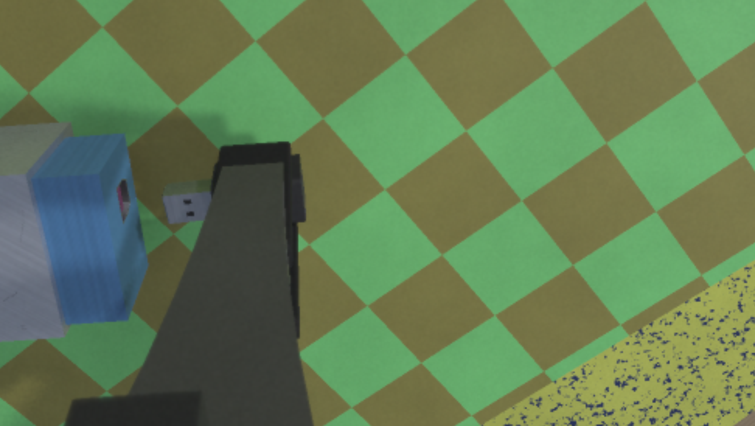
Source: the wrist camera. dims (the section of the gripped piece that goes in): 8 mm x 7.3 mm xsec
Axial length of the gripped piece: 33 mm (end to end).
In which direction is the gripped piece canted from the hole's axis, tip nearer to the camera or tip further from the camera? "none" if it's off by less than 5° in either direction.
none
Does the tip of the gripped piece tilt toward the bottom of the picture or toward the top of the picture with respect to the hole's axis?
Down
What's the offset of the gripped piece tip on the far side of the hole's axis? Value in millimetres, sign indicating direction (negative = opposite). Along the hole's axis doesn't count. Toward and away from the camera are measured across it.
0.7
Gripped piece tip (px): (167, 201)
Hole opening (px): (123, 198)
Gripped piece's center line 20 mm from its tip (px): (249, 192)
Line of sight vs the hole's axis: 74°
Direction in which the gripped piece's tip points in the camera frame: [-0.99, 0.11, 0.03]
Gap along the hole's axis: 10.3 mm
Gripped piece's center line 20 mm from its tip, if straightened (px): (249, 195)
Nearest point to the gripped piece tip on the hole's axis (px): (166, 195)
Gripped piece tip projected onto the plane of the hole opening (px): (125, 204)
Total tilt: 2°
